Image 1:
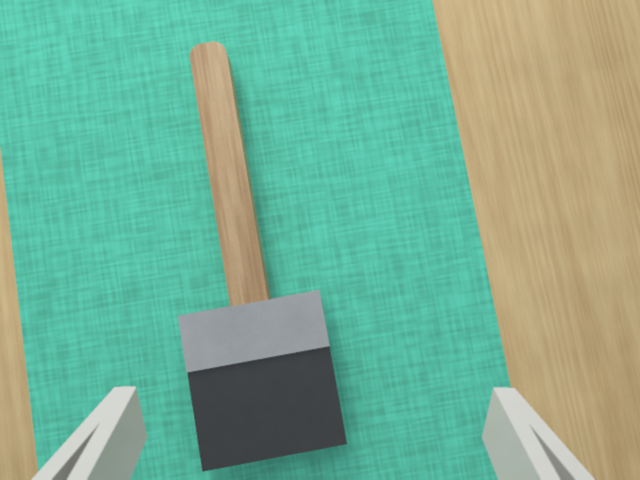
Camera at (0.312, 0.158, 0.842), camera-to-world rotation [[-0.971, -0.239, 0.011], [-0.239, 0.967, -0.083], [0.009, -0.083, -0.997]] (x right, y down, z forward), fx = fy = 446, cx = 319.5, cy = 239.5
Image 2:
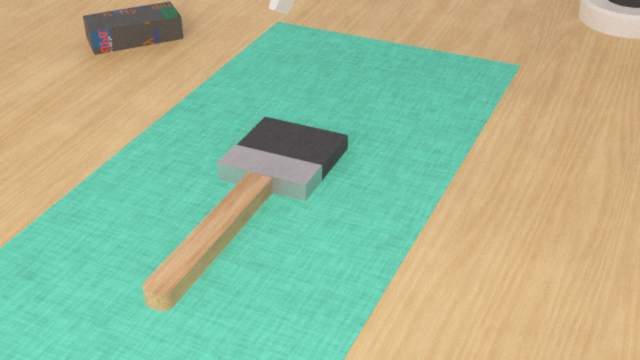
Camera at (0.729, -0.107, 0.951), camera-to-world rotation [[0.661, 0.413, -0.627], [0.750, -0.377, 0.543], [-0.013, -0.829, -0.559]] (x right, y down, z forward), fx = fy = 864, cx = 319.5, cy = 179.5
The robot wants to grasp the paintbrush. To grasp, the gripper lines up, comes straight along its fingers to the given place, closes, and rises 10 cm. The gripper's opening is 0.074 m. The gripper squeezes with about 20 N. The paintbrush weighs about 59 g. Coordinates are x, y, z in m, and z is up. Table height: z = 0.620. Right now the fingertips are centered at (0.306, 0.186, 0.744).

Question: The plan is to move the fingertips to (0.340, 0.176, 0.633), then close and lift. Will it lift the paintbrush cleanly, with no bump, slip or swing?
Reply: Yes

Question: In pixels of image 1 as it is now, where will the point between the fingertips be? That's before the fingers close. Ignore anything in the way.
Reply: (249, 301)

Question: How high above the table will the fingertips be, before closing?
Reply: 0.013 m
